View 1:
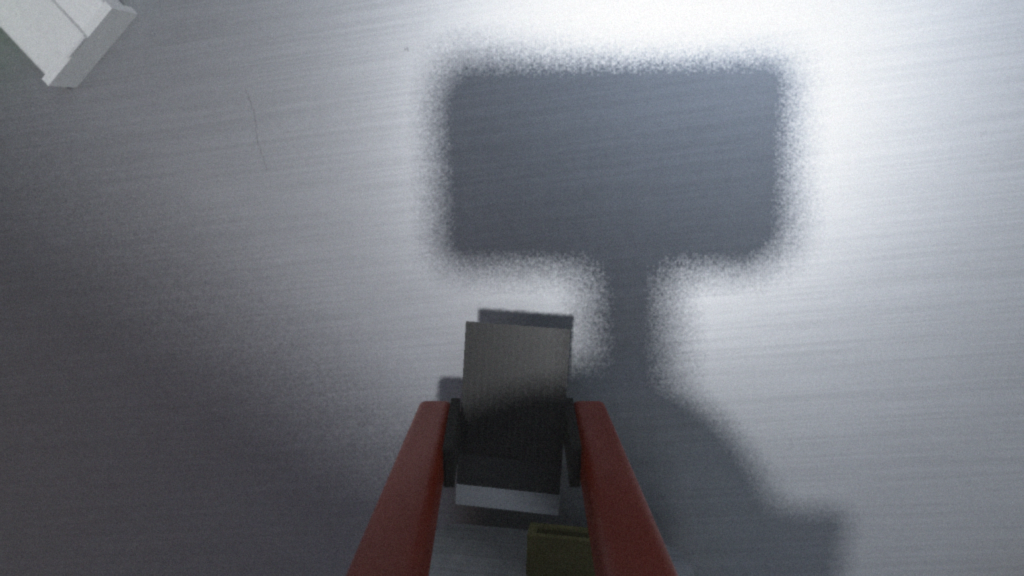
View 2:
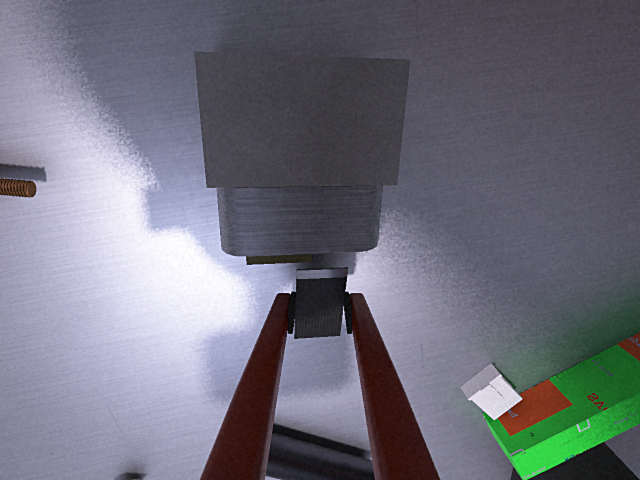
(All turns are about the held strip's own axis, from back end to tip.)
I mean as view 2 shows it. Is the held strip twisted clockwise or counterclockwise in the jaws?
Counterclockwise
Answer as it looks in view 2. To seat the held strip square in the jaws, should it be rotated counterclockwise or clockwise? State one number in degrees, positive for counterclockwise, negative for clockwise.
-9
